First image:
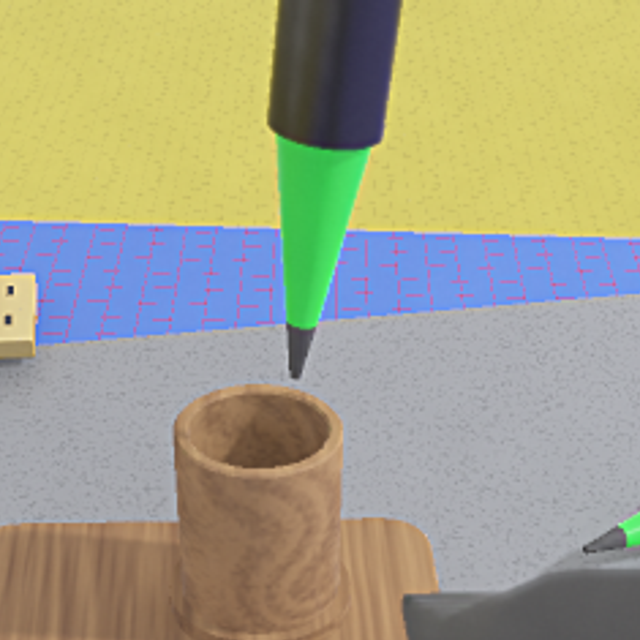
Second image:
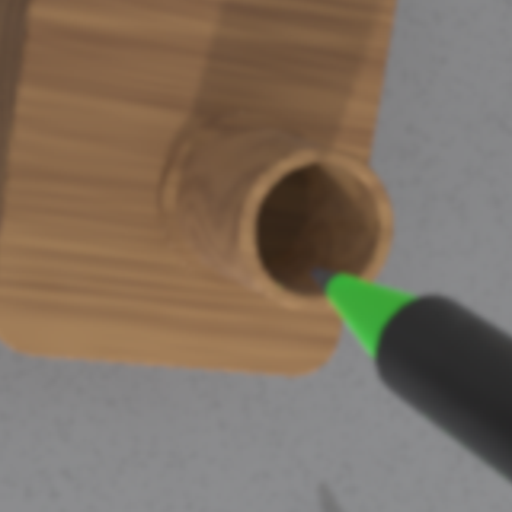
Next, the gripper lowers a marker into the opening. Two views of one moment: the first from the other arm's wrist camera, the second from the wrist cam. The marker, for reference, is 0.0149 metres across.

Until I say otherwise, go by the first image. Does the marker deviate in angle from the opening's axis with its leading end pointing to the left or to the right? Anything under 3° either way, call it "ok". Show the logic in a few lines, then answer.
Leading end at x=295, y=377
30 mm back along its center line: x=320, y=168
If it were straight, that would be at x=296, y=170
The difference has a component of 23.7 px to the right
At about 7.8 px/mm, that's 23.7 / 7.8 = 3.0 mm
Its rear end leans asin(3.0 / 30) = 6° that way, so its leading end points to the left
So: left
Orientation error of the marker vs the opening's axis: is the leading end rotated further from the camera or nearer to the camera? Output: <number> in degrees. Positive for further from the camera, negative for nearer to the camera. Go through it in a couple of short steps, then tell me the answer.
If it were straight, the marker would be seen about 60° from end-on
It's seen about 62° from end-on
Its rear end leans 62 - 60 = 2° further from the camera, so its leading end points nearer to the camera
So: -2
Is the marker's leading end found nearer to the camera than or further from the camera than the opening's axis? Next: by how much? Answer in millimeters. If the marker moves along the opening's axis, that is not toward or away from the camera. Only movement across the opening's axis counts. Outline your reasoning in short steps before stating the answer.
The first image: leading end at x=295, y=377, opening at x=258, y=427
The second image: leading end at x=316, y=272, opening at x=319, y=230
Let g be the gap along the axis, d the offset away from the first image's camera, and s the offset to the right in the first image
s ≈ 5.3 mm
In the first image it looks 7.0 mm out along the axis: 0.84 g + 0.54 d - 0.01 s = 7.0
In the second image it looks 1.9 mm out along the axis: 0.42 g + 0.89 d + 0.18 s = 1.9
Solving: g = 11.1 mm, d = -4.2 mm
So: 4.2 mm nearer
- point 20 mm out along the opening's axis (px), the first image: x=257, y=304
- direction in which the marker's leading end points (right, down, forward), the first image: [-0.13, 0.76, 0.64]
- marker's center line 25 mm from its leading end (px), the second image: x=391, y=324
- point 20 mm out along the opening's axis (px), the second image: x=374, y=252
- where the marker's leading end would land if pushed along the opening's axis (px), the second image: x=288, y=260
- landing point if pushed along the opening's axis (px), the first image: x=294, y=442
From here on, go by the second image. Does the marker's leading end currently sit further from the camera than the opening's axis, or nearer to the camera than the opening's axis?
nearer
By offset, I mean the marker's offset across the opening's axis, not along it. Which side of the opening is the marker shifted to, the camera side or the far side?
The camera side, 2.9 mm.
